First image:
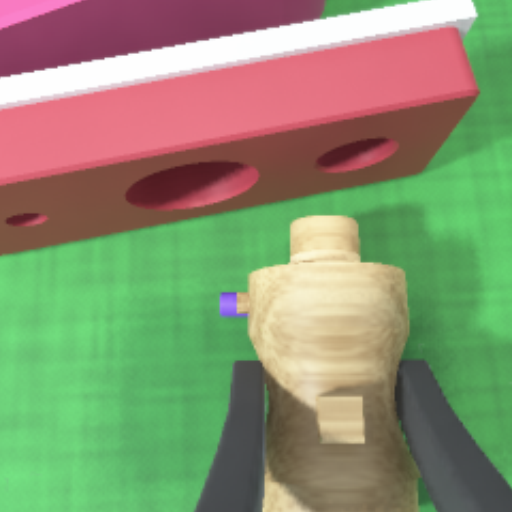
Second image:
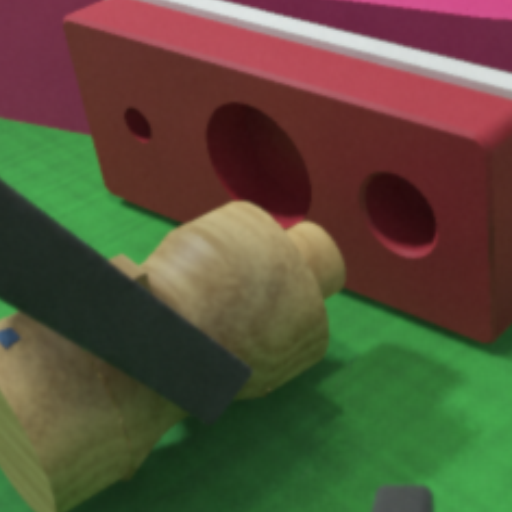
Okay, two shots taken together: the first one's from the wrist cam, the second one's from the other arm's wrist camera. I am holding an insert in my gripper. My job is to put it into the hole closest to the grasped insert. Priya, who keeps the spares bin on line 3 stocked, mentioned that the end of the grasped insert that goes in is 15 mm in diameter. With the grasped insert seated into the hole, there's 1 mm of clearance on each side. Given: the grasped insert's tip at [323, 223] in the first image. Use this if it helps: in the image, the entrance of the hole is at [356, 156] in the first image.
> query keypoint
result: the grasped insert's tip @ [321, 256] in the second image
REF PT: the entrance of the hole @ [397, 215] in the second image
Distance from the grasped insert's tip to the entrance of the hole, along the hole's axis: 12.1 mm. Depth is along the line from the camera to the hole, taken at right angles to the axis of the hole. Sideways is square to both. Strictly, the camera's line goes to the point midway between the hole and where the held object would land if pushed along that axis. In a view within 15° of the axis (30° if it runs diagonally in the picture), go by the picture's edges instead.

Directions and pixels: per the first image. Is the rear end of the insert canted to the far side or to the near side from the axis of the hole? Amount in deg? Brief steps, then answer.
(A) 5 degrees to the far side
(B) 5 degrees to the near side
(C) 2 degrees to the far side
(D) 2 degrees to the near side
If it were straight, the insert would be seen about 77° from end-on
It's seen about 75° from end-on
Its rear end leans 77 - 75 = 2° to the near side, so its tip points to the far side
=> D
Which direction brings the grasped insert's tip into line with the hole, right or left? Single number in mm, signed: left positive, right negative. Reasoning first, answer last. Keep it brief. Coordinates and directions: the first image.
Tip at [323, 223], hole at [356, 156]
Gap along the axis ≈ 12.1 mm
Pushed straight in, it lands at [311, 173]
Its miss has a component of 47.2 px left
Scale that way ≈ 4.53 px/mm
Offset = 47.2 / 4.53 = 10.4 mm
=> -10.4
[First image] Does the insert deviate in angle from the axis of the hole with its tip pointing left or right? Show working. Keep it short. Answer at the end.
Tip at [323, 223]
50 mm back along its center line: [333, 470]
If it were straight, that would be at [381, 465]
The difference has a component of 47.1 px left
At about 5.09 px/mm, that's 47.1 / 5.09 = 9.3 mm
Its rear end leans asin(9.3 / 50) = 11° that way, so its tip points right
=> Right
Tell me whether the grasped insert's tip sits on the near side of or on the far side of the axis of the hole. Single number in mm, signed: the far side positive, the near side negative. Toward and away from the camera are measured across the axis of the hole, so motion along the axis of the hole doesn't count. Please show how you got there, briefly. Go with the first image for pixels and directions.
The first image: tip at [323, 223], hole at [356, 156]
The second image: tip at [321, 256], hole at [397, 215]
Let g be the gap along the axis, d the offset away from the first image's camera, and s the offset to the right in the first image
s ≈ -10.4 mm
In the first image it looks 12.5 mm out along the axis: 0.95 g + 0.31 d + 0.01 s = 12.5
In the second image it looks -2.8 mm across the axis (down is positive): 0.82 d + 0.58 s = -2.8
Solving: g = 12.0 mm, d = 3.9 mm
=> +3.9
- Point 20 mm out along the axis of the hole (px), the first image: [379, 244]
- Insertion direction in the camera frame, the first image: [-0.19, -0.94, 0.30]
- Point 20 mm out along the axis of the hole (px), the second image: [329, 268]
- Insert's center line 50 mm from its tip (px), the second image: [78, 390]
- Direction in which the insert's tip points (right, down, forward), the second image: [0.69, -0.40, 0.60]
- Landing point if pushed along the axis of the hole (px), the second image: [361, 226]
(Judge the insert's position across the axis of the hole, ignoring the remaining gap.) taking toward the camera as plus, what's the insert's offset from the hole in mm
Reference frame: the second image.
-10.8 mm
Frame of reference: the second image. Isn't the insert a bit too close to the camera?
No
